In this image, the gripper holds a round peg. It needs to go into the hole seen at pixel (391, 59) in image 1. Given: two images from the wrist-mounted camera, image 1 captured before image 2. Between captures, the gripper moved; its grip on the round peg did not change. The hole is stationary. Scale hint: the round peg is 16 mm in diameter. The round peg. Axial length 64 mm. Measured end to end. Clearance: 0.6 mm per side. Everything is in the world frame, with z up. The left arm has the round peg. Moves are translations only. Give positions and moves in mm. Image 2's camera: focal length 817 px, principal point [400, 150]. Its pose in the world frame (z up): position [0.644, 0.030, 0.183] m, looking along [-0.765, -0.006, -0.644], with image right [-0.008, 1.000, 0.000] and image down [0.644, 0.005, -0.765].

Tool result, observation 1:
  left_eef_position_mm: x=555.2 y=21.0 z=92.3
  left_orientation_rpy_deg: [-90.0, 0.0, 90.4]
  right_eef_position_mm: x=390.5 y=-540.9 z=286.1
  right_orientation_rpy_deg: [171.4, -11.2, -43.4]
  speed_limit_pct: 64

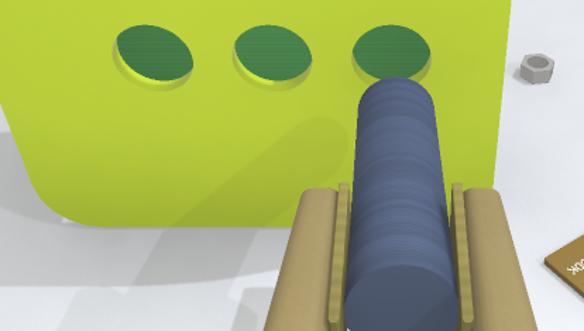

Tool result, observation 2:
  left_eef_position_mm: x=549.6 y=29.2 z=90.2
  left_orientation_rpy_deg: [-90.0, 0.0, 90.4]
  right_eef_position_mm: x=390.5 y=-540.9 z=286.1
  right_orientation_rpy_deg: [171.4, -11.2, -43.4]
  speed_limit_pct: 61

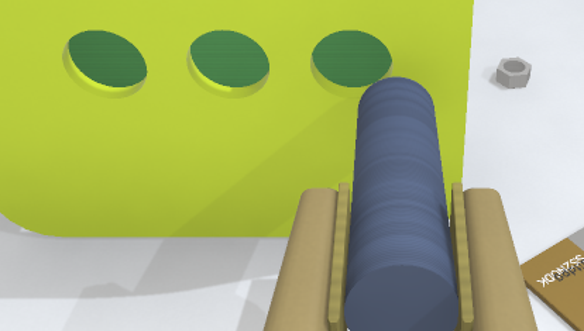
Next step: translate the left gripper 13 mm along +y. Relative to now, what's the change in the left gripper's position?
x=0.0 y=13.0 z=0.0

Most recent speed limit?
61%

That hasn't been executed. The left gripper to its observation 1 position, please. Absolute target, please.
x=555.2 y=21.0 z=92.3
